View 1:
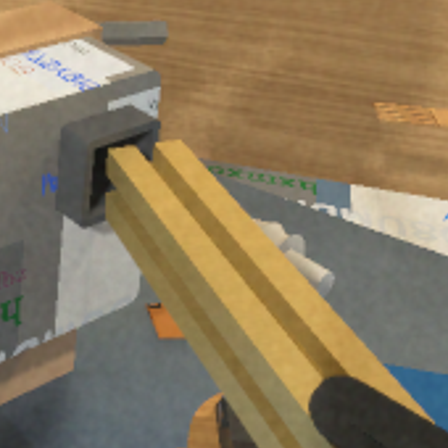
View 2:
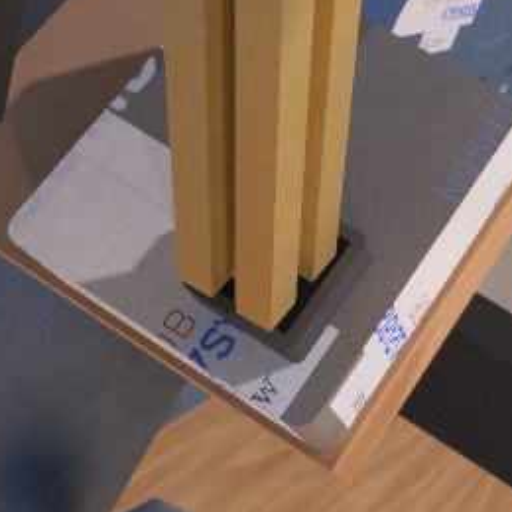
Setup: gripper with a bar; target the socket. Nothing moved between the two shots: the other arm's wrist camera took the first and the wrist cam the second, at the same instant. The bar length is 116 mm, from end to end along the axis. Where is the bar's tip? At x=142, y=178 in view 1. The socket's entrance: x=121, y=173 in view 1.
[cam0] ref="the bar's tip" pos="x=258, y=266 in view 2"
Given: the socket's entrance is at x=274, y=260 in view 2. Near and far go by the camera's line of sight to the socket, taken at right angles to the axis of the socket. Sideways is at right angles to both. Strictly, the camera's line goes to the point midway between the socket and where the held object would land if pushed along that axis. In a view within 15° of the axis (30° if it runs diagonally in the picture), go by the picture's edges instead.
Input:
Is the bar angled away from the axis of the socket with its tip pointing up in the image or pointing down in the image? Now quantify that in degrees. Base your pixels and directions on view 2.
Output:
Down, 18°

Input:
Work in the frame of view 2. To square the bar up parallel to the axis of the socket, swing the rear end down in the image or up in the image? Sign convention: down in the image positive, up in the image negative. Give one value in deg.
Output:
18

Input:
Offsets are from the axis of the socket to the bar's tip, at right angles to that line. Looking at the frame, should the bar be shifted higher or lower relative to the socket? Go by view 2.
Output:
Higher

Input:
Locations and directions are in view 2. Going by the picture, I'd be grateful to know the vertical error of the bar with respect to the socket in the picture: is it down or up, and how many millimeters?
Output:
Down, 3 mm

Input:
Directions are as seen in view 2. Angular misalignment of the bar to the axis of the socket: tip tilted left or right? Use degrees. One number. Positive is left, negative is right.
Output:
11

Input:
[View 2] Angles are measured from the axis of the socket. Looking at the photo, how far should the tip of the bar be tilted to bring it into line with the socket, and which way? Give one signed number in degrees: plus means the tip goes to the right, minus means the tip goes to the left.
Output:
11°
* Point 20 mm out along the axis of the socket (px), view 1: x=176, y=209
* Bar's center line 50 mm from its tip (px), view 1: x=232, y=294
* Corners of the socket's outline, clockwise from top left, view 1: x=94, y=148, x=153, y=128, x=146, y=197, x=88, y=219
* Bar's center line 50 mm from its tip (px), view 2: x=262, y=76
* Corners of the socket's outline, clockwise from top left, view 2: x=264, y=189, x=351, y=242, x=285, y=334, x=196, y=278
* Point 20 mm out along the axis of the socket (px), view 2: x=250, y=223
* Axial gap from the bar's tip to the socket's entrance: 5 mm
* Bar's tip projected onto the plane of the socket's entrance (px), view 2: x=264, y=274
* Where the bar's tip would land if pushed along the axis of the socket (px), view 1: x=130, y=170
